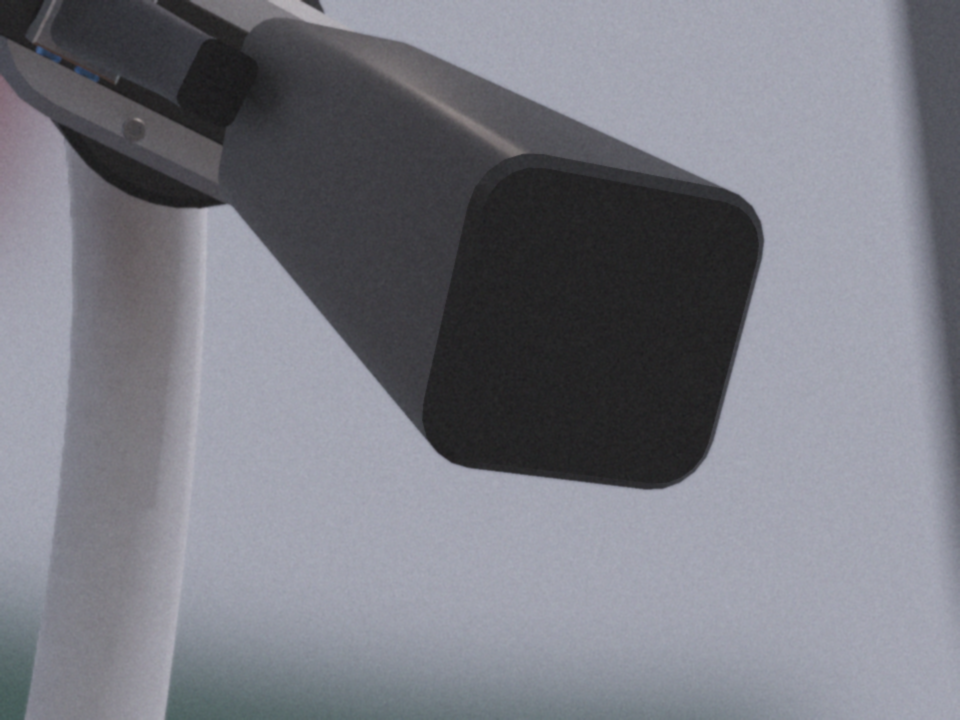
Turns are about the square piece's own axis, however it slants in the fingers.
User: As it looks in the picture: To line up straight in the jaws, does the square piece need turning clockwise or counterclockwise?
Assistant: Clockwise
